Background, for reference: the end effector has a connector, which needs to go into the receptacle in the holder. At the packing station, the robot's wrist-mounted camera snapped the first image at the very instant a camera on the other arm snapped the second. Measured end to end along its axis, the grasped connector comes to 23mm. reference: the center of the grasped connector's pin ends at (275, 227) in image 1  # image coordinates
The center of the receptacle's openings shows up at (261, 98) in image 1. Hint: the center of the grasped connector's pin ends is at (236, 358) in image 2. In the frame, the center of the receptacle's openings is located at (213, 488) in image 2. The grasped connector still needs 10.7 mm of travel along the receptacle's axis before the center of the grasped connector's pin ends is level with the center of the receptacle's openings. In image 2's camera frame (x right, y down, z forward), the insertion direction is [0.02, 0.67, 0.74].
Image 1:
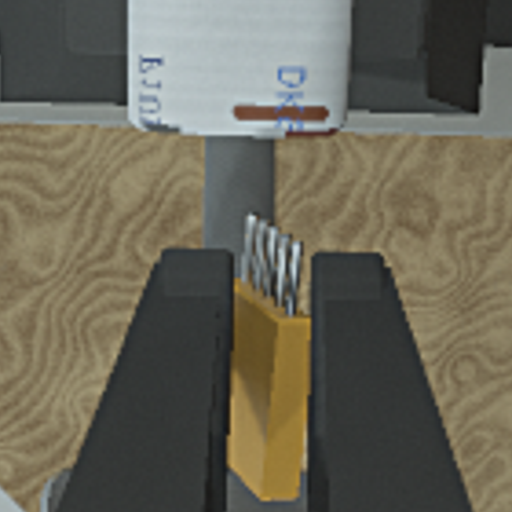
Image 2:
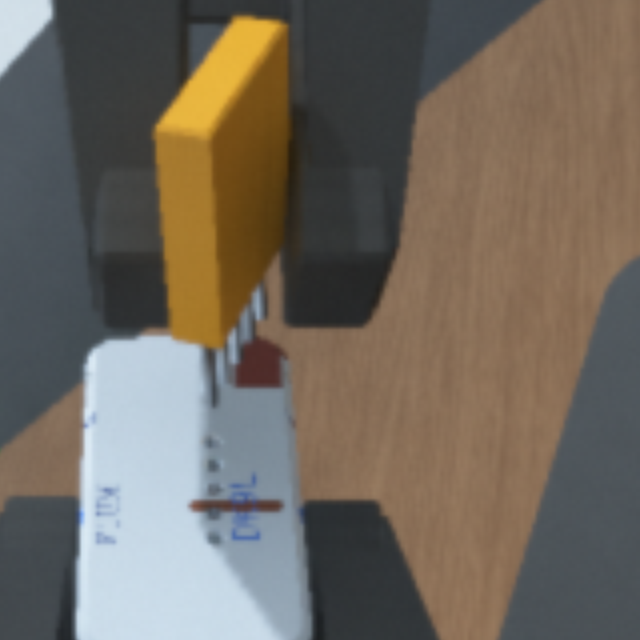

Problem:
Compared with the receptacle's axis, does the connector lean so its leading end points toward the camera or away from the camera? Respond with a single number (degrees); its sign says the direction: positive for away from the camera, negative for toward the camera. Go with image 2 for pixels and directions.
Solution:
-2

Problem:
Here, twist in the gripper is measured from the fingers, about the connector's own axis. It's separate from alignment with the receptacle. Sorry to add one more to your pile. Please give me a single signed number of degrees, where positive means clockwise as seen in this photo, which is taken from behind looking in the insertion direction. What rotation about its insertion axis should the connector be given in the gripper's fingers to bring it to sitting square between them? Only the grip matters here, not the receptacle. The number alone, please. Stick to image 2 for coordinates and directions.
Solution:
-22

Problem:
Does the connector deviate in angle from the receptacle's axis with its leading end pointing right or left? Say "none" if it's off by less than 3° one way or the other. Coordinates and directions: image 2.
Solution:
right

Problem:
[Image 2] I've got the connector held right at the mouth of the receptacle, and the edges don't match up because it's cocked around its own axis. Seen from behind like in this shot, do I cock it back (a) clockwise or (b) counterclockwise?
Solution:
b

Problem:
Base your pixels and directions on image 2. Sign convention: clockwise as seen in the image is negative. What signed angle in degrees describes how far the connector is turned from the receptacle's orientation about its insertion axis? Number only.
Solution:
-22

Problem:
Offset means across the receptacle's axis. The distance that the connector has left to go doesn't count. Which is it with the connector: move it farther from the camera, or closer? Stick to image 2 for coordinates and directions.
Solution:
Move it closer to the camera, 2.4 mm.
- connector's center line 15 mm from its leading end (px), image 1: (258, 392)
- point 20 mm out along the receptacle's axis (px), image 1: (254, 321)
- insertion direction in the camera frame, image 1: [0.03, -0.95, -0.31]
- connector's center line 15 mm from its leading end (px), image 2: (228, 177)
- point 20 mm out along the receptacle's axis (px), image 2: (219, 275)
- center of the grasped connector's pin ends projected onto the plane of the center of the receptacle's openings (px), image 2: (232, 466)
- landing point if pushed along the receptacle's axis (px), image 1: (279, 103)

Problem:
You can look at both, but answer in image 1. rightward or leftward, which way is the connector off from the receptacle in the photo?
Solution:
rightward

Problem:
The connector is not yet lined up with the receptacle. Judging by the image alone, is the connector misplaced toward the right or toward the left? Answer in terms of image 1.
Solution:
Toward the right
